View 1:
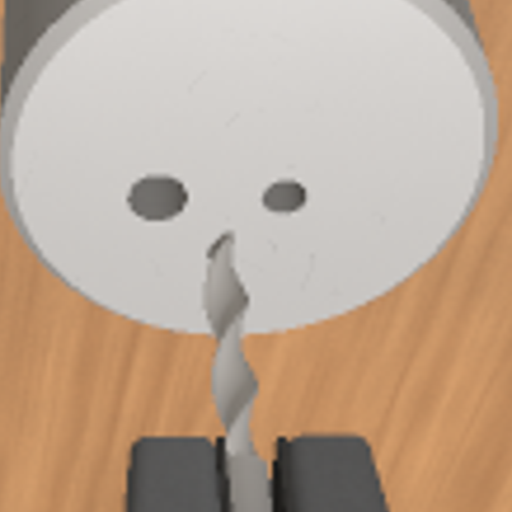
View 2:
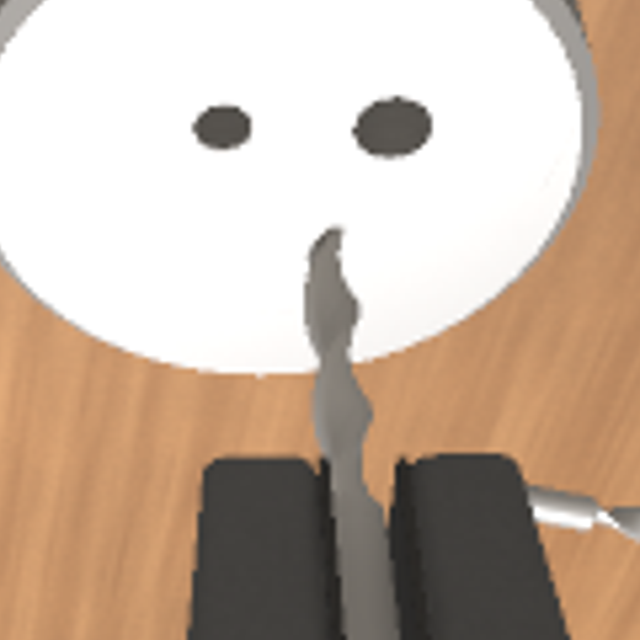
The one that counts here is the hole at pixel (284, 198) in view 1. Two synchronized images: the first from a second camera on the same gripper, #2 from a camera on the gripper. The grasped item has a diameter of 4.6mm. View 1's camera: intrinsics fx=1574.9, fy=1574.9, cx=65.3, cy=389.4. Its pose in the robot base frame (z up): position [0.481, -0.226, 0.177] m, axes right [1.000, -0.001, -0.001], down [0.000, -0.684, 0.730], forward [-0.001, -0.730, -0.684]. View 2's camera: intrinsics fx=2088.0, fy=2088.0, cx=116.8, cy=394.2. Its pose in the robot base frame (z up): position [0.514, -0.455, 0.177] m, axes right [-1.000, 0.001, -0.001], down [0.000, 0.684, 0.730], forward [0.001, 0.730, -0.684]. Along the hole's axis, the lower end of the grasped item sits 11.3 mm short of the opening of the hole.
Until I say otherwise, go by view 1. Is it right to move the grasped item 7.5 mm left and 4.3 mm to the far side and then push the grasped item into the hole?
Not yet. That move goes the wrong way. Swing the grasped item's back end 3° to the near side, pivoting on its leading end. Move the grasped item 7.5 mm right and 4.3 mm to the far side. Then push it straight in.
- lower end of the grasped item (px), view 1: [221, 245]
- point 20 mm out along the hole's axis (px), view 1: [302, 322]
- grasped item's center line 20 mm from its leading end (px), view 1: [235, 388]
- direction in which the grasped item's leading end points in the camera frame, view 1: [0.00, -0.76, 0.65]
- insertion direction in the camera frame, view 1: [0.00, -0.73, 0.68]
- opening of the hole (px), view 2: [223, 128]
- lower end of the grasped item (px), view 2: [325, 245]
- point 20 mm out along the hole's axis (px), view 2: [231, 292]
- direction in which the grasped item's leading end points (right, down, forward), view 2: [0.01, -0.70, 0.72]
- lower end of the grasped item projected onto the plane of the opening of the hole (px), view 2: [316, 154]
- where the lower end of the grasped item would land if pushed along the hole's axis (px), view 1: [214, 178]
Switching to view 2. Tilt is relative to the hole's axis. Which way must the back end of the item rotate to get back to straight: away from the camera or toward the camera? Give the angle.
Away from the camera, 3°
